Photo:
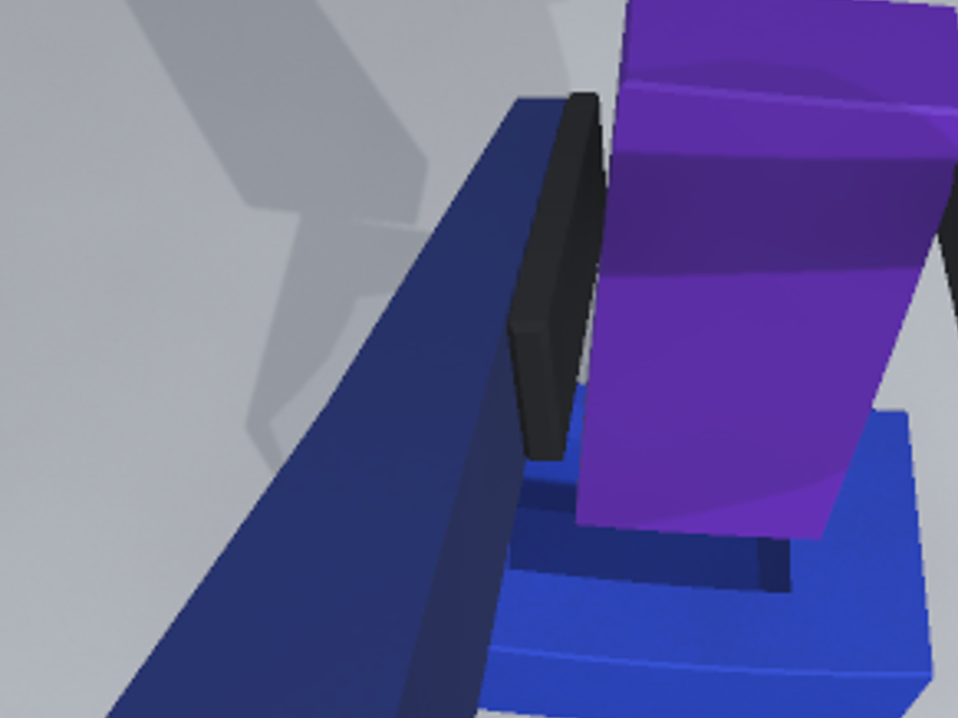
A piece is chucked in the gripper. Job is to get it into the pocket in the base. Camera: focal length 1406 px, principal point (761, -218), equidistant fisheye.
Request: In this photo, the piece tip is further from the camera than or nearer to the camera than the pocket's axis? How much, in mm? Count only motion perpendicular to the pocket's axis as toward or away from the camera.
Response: Nearer, 3 mm
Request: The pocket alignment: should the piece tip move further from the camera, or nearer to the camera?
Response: Further
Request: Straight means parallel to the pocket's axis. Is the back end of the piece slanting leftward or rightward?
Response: It slants leftward.
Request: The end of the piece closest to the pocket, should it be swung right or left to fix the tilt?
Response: It should be swung left.
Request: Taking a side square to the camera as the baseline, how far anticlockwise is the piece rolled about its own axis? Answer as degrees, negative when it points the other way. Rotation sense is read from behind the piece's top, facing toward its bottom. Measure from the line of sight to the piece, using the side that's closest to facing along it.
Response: 11
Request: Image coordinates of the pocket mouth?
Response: (652, 513)
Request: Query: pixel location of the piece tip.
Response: (698, 486)
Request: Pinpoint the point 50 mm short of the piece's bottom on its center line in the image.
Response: (773, 158)
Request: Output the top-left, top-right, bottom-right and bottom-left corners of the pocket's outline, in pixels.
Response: (521, 432), (786, 458), (791, 593), (507, 568)
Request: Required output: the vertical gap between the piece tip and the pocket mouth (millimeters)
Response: 14 mm
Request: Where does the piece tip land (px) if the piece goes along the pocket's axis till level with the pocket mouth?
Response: (678, 548)
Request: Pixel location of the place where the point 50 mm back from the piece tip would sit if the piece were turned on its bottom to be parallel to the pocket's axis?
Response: (800, 161)
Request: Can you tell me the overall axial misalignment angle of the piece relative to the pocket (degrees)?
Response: 2°
